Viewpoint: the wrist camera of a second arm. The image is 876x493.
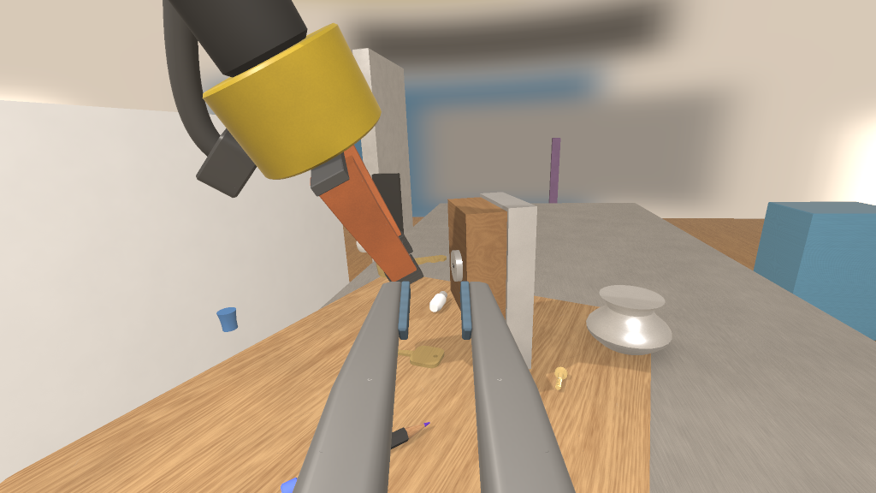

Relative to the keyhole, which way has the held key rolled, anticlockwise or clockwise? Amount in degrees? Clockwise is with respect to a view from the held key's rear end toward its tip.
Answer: Unclear from this view: somewhere between 65.0° clockwise and 7.0° clockwise. A closer look or another angle would help.
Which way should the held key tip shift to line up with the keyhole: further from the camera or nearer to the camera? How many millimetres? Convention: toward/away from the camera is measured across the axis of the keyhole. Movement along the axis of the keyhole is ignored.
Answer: Hard to tell from this view: probably between 10.0 mm nearer and 10.0 mm further. I'd look again from closer, or from another side.
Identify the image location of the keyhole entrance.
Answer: (453, 266)
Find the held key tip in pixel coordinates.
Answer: (446, 257)
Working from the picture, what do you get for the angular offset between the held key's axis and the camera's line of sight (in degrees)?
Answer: 74.3°
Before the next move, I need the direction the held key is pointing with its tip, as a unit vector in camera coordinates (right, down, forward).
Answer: [0.96, -0.11, 0.25]
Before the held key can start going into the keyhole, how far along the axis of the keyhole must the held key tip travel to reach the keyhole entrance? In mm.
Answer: 6.6 mm
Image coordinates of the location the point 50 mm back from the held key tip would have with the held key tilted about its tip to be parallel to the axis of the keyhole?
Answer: (383, 263)
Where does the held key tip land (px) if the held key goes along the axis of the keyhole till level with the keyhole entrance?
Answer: (454, 257)
